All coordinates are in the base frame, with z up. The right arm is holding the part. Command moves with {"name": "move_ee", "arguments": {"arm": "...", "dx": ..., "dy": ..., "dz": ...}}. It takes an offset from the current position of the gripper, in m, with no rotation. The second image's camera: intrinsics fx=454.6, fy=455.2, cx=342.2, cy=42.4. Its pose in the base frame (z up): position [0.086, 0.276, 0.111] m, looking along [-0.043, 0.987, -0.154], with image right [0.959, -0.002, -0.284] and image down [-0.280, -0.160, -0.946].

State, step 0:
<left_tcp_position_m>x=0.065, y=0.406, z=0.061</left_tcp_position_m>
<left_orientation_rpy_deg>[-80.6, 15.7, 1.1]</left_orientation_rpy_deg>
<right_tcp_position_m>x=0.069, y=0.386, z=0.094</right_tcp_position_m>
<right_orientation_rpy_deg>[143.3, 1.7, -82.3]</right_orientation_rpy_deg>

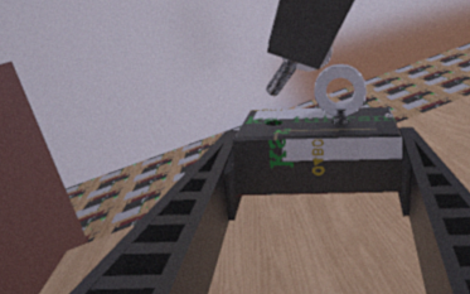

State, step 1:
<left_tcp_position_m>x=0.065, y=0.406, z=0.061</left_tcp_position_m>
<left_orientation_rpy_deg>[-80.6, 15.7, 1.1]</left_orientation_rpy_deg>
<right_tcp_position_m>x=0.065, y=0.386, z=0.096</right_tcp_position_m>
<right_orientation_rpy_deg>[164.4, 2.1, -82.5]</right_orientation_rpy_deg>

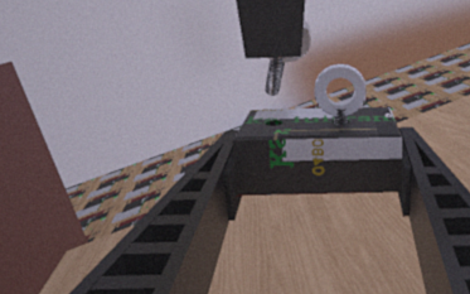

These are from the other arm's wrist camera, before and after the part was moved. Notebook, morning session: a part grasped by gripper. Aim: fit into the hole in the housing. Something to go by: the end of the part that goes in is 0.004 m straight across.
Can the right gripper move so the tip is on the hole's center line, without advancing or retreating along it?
{"name": "move_ee", "arguments": {"arm": "right", "dx": 0.000, "dy": 0.004, "dz": 0.000}}
